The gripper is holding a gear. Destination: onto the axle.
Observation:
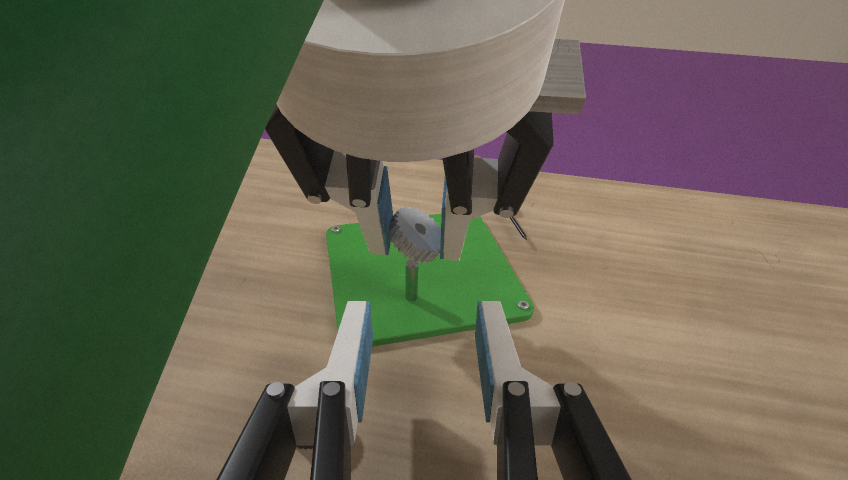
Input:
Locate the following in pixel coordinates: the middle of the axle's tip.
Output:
[412, 262]

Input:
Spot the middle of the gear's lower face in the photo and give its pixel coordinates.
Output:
[411, 239]

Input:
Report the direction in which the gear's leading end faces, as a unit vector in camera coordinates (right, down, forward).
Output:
[-0.54, 0.62, 0.57]

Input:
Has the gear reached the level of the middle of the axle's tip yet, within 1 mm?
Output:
no

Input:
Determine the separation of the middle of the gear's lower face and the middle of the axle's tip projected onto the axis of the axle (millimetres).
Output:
13.4 mm

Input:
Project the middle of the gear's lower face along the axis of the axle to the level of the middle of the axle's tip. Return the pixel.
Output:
[411, 264]

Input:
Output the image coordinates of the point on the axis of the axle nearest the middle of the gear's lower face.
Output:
[412, 237]

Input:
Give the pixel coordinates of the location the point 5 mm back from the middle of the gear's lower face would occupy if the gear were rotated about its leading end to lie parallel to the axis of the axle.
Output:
[412, 230]

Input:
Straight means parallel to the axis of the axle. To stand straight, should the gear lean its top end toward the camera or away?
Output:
away

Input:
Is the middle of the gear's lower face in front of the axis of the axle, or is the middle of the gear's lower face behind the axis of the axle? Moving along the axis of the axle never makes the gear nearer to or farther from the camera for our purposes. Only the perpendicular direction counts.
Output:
in front

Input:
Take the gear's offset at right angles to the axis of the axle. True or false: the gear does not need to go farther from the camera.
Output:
False

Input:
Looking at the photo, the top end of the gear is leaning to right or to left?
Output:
right

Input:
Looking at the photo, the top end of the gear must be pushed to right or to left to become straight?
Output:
left

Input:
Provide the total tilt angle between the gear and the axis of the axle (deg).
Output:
31.6°

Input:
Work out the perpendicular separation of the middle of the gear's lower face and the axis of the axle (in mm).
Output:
1.5 mm
